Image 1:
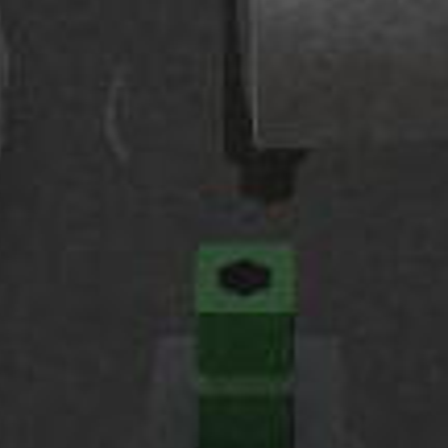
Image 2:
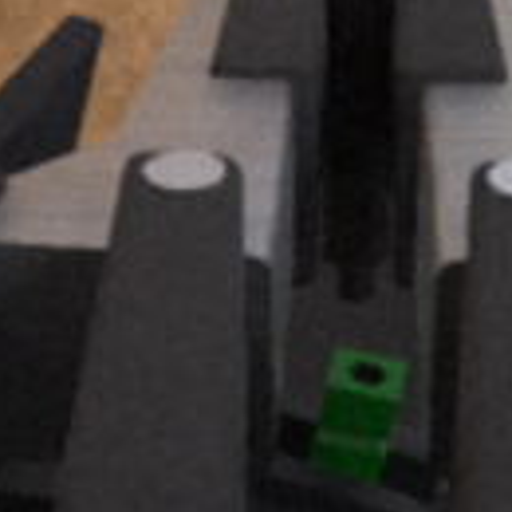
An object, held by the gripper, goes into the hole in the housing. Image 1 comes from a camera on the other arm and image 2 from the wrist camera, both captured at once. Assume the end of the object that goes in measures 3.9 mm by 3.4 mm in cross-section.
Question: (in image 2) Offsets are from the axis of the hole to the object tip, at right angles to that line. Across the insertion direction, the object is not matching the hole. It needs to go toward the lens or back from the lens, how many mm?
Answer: Back from the lens, 1.7 mm.
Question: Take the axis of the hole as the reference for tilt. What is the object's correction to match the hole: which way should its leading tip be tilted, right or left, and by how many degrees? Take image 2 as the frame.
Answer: Left, 9.2 degrees
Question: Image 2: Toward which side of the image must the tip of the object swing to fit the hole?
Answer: Left
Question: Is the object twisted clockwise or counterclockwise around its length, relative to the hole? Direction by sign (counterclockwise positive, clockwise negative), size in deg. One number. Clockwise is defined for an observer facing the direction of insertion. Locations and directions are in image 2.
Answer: -8.8
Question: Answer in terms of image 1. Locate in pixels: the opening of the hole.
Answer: (244, 277)
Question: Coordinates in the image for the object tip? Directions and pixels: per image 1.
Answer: (269, 185)
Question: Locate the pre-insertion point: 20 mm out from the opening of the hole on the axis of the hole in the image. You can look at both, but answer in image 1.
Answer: (240, 33)
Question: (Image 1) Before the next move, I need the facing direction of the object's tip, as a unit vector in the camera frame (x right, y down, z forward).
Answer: [-0.01, 0.79, 0.61]
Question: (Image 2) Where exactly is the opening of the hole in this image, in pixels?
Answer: (367, 373)
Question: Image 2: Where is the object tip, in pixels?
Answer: (353, 293)
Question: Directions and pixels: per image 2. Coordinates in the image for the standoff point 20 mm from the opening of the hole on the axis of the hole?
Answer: (407, 203)
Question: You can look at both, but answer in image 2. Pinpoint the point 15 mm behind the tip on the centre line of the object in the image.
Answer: (356, 152)
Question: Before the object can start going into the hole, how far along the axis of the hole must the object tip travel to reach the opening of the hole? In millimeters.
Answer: 10.2 mm
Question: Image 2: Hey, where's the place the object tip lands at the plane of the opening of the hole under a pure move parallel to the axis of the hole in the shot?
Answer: (335, 377)
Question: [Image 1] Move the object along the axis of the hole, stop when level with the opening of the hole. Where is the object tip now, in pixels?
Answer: (270, 306)
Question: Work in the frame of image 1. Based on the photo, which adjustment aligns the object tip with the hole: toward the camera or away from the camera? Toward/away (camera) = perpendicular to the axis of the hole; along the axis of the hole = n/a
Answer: away
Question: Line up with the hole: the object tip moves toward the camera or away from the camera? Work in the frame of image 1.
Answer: away
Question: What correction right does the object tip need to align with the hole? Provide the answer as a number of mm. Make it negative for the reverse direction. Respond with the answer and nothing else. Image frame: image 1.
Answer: -1.7
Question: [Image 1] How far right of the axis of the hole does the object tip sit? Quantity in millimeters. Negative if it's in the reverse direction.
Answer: 1.7
